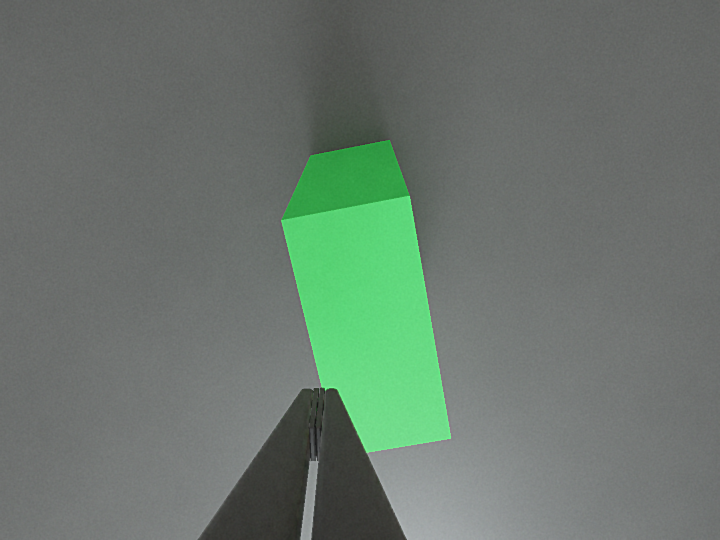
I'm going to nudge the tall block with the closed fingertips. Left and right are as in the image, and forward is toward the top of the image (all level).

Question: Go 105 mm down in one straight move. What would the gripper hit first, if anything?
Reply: The tall block
